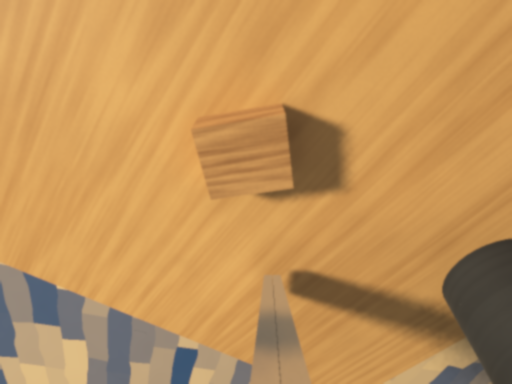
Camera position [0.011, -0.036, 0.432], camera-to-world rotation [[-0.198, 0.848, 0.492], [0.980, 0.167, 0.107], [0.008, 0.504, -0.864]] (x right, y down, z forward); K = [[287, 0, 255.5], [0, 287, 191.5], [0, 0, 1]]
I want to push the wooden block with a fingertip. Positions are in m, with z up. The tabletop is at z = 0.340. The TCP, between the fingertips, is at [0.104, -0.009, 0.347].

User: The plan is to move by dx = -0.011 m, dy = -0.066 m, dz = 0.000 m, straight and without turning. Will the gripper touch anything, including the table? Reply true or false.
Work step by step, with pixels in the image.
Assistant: Path of the gripper's tip: [271, 285] to [111, 244]
Height above the table: 0.007 m to 0.007 m
Nothing is in the way.
Answer: false
